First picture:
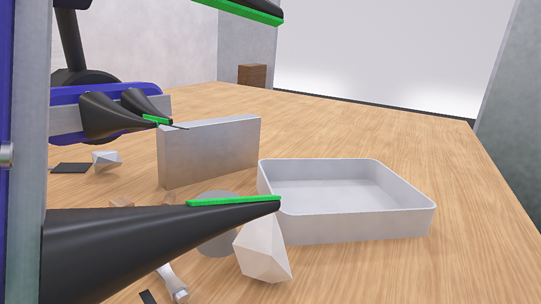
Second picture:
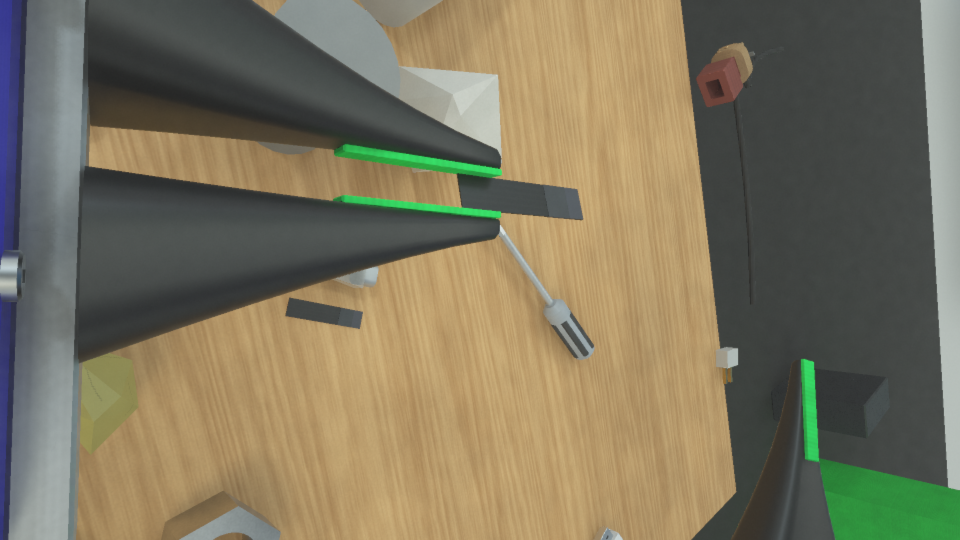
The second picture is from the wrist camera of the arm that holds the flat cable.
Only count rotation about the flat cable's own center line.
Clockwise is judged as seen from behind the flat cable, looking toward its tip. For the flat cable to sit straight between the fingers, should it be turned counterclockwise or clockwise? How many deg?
Clockwise, 15.4 deg
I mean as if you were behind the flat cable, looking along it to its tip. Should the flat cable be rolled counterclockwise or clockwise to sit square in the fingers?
Clockwise
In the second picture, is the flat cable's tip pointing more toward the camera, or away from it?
Away
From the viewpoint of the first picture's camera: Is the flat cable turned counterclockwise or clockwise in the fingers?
Clockwise
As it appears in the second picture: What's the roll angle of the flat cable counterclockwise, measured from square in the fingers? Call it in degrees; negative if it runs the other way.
15.4
